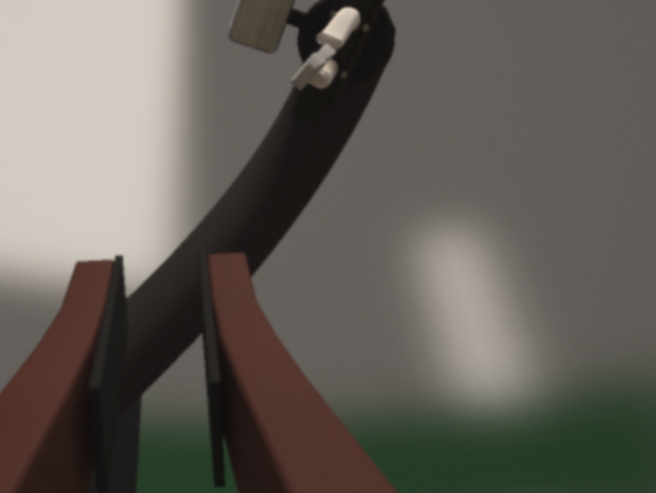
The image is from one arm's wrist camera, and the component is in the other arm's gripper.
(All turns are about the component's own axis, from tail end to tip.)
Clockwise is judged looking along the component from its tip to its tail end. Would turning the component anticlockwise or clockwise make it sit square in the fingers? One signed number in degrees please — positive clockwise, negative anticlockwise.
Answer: -16
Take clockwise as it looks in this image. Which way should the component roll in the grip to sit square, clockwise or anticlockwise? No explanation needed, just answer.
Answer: Anticlockwise
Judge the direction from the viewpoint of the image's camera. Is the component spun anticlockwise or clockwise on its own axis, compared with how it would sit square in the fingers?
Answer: Clockwise
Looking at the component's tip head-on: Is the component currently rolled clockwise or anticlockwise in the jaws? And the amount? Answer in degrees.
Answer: 16 degrees clockwise
